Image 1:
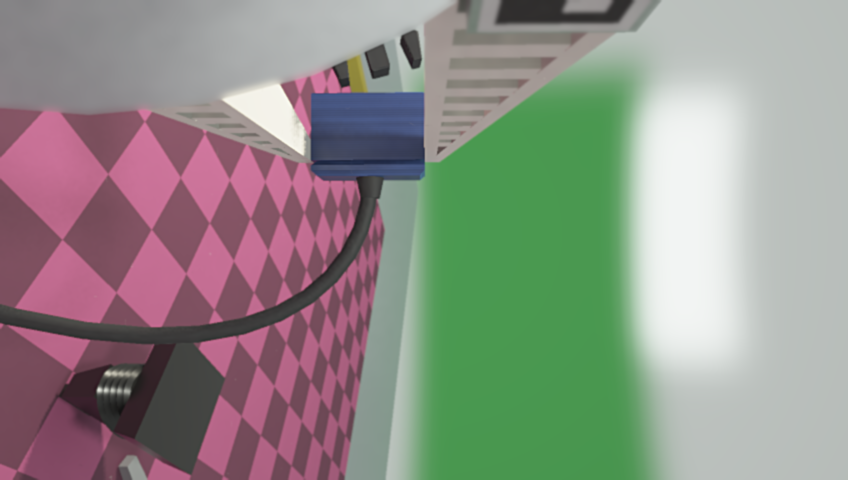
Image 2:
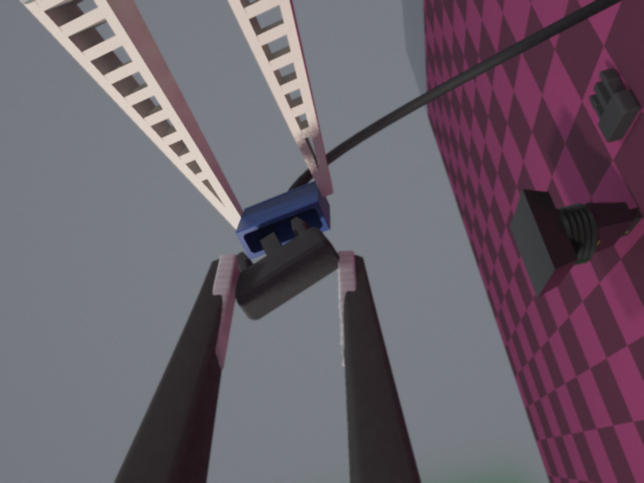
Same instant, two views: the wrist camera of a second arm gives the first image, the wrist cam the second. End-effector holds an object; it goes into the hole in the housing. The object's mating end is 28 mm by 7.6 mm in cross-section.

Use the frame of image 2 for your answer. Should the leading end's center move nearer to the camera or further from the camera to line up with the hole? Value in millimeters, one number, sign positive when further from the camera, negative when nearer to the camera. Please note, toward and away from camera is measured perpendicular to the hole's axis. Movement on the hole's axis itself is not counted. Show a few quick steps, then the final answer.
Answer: Image 2: leading end at [272, 244], hole at [282, 231]
Image 1: leading end at [381, 73], hole at [369, 98]
Let g be the gap along the axis, d the offset away from image 2's camera, and s the offset to the right in image 2
s ≈ -2.8 mm
In image 2 it looks 5.1 mm out along the axis: 0.44 g + 0.9 d + 0.02 s = 5.1
In image 1 it looks 7.4 mm out along the axis: 0.95 g - 0.23 d - 0.2 s = 7.4
Solving: g = 7.7 mm, d = 2.0 mm
Final answer: -2.0
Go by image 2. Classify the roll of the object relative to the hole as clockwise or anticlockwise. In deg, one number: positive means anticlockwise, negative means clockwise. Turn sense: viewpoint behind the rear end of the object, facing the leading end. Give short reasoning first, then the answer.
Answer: Across its leading end, its midline runs from [241, 263] to [302, 225]
Matched to the hole, that would run from [240, 260] to [304, 228]
So it's rolled about 6° anticlockwise
Final answer: +6
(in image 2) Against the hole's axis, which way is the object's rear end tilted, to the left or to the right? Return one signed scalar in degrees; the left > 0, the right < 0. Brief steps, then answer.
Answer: Leading end at [272, 244]
30 mm back along its center line: [288, 277]
If it were straight, that would be at [262, 290]
The difference has a component of 22.2 px to the right
At about 3.39 px/mm, that's 22.2 / 3.39 = 6.5 mm
Its rear end leans asin(6.5 / 30) = 13° that way, so its leading end points to the left
Final answer: -13
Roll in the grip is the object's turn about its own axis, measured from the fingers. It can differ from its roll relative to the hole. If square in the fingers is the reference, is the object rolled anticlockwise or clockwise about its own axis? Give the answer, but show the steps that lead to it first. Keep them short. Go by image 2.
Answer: Across its leading end, its midline runs from [241, 263] to [302, 225]
Square in the fingers, that would run from [236, 248] to [307, 240]
So it's rolled about 28° anticlockwise
Final answer: Anticlockwise
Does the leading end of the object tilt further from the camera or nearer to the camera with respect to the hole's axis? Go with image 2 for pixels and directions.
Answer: Further
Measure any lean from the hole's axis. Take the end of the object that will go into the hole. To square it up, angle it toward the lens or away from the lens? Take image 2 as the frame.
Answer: Toward the lens
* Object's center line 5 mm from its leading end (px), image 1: [376, 57]
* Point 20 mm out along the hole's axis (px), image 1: [369, 33]
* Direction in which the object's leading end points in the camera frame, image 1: [0.29, 0.96, -0.02]
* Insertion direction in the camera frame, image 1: [0.01, 1.00, -0.04]
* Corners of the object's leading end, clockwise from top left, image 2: [235, 255], [297, 216], [307, 233], [247, 271]
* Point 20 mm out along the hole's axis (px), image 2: [278, 257]
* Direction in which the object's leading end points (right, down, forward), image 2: [-0.25, -0.32, 0.92]
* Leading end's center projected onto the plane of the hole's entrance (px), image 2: [274, 234]
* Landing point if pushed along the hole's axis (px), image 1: [381, 98]
